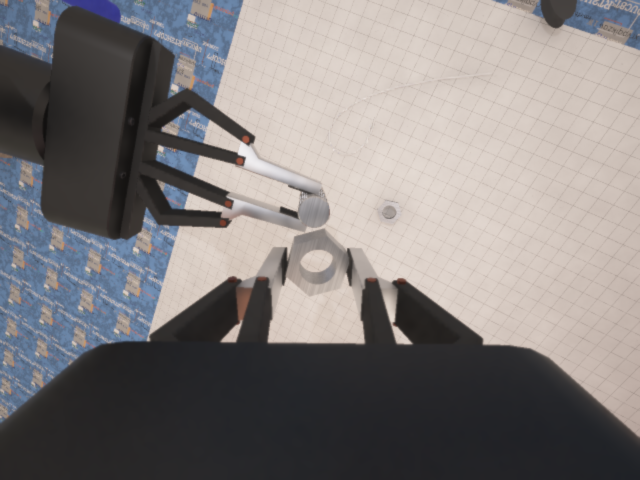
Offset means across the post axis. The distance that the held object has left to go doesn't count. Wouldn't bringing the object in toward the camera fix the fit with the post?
Yes

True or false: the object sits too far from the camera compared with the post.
True

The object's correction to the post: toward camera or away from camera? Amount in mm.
Toward camera, 31.6 mm.
